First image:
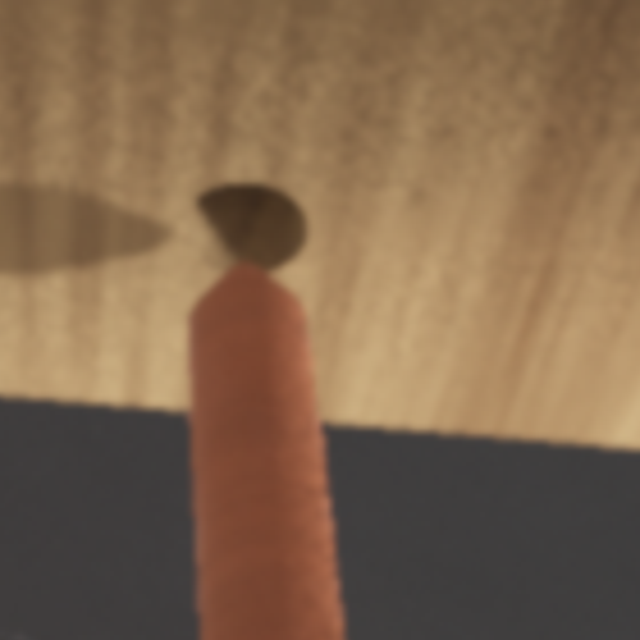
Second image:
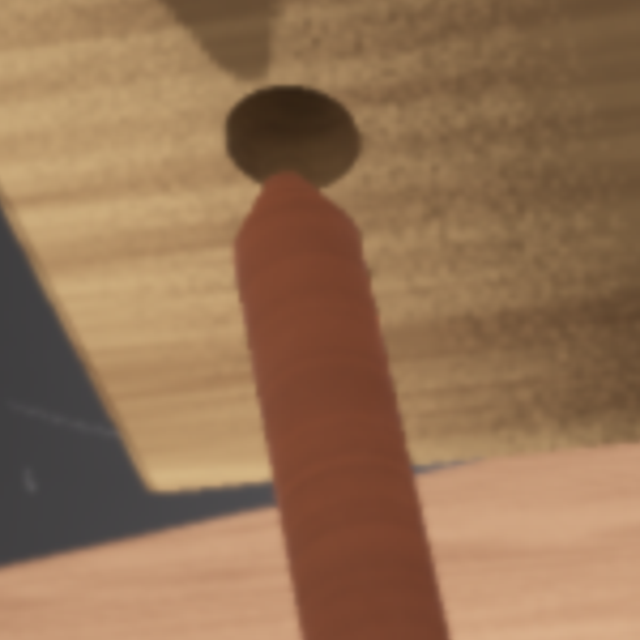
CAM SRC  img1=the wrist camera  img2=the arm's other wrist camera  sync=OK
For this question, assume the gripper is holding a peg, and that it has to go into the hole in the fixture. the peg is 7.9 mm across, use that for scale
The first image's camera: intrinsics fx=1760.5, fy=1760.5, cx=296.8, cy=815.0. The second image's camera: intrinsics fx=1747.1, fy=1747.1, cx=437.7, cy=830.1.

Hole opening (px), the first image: [244, 230]
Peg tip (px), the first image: [243, 281]
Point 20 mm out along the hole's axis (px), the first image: [240, 474]
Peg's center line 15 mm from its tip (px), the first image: [256, 436]
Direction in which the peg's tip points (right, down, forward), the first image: [-0.07, -0.81, 0.58]
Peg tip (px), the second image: [284, 190]
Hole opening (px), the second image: [292, 140]
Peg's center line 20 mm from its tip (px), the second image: [337, 450]
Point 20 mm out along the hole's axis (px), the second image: [279, 393]
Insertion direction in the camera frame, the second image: [0.00, -0.90, 0.43]
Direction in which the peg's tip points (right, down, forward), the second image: [-0.19, -0.89, 0.41]
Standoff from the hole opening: 4.2 mm
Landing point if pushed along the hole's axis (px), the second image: [287, 141]
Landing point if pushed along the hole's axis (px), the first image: [244, 233]
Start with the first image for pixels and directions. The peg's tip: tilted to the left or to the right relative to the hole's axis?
Left
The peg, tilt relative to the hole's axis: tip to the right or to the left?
Left
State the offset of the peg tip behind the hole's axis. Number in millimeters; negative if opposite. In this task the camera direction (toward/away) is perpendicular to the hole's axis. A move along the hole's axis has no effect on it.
0.3
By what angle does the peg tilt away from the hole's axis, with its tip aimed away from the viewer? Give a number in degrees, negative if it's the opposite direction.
10
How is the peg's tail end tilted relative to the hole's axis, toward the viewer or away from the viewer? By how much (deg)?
10° toward
